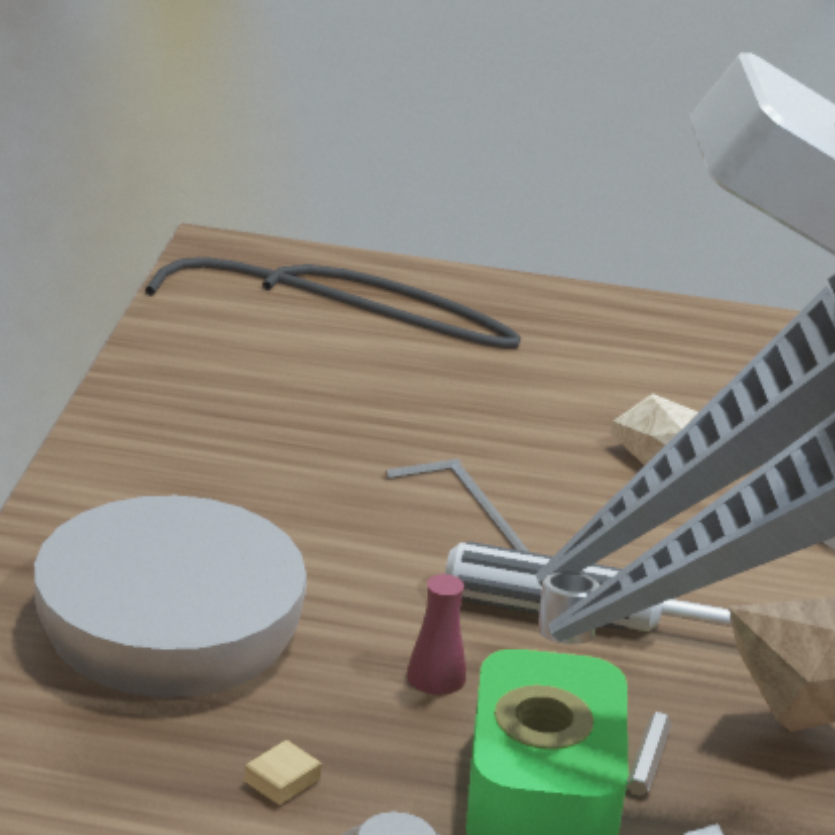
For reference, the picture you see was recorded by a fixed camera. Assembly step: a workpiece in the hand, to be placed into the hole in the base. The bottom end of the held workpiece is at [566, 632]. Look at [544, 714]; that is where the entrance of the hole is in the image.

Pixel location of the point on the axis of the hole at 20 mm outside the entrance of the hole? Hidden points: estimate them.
[551, 661]
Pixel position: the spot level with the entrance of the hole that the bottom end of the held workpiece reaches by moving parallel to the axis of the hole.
[555, 709]
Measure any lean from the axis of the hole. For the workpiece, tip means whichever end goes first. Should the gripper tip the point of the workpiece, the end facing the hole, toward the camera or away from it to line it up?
Away from it
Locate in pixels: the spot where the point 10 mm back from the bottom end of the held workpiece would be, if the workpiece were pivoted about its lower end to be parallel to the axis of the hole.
[570, 604]
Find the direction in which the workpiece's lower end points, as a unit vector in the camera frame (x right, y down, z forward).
[-0.06, 0.93, 0.37]
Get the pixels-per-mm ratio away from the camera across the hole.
2.0
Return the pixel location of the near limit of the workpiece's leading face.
[564, 644]
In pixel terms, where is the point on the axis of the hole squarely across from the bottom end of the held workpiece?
[554, 637]
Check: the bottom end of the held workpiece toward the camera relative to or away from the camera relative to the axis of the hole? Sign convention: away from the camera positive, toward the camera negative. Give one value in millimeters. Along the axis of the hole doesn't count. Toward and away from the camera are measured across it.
3.3
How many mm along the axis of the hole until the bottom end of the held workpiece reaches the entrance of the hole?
28.8 mm
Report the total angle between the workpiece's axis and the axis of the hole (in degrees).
10
